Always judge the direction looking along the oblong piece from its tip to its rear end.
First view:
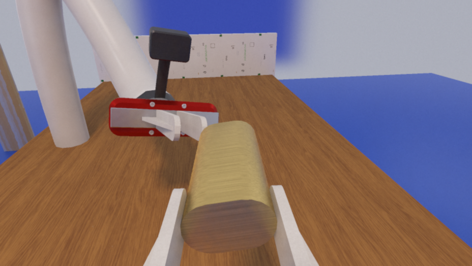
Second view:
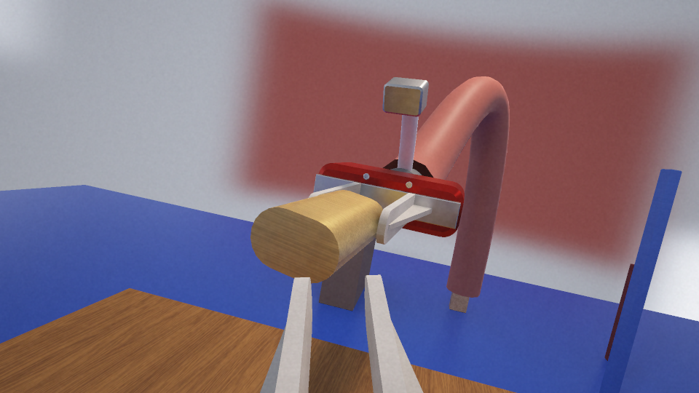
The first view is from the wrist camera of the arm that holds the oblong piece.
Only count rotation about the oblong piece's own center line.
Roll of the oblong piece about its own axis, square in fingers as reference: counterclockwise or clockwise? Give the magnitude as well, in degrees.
8 degrees clockwise
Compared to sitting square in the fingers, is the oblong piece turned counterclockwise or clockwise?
clockwise
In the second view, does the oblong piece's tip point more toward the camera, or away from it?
toward
